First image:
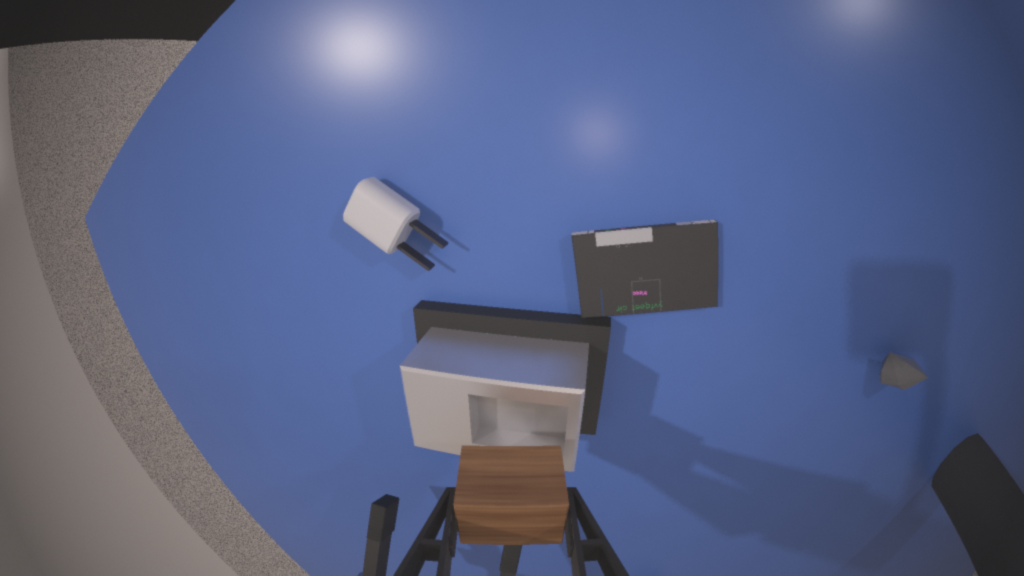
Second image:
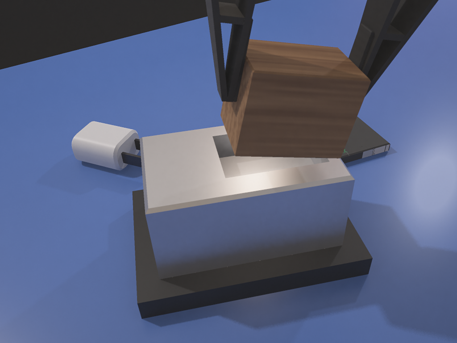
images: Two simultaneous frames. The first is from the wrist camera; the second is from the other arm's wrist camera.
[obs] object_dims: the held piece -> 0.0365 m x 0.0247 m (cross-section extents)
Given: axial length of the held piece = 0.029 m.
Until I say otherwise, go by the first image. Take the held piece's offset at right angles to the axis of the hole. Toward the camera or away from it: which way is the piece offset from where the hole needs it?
Away

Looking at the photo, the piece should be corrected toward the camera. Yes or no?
Yes
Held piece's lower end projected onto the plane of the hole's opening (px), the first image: [517, 445]

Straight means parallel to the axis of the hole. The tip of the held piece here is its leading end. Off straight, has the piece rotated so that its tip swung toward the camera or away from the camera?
Away from the camera

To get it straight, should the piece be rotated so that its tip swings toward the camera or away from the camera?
Toward the camera
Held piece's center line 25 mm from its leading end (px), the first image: [511, 518]
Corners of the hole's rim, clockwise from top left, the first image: [468, 394], [568, 406], [563, 456], [471, 443]
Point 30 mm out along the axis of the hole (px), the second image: [270, 76]
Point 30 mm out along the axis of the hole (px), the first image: [499, 483]
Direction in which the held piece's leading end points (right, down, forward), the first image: [0.00, -0.37, 0.93]

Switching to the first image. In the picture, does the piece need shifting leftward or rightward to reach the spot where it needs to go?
It needs shifting leftward.

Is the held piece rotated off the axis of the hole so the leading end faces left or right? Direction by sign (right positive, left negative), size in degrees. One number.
-11.7
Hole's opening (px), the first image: [517, 427]
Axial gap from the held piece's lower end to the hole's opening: 12.2 mm

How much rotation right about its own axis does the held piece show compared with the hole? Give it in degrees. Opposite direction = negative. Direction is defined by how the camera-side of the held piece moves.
0.0

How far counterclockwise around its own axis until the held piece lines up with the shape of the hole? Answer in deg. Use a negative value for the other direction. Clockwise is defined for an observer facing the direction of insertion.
0.0
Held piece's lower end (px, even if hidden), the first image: [511, 467]
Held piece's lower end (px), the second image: [278, 137]
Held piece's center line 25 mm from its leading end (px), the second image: [297, 69]
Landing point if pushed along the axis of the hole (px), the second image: [277, 165]
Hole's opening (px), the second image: [268, 148]
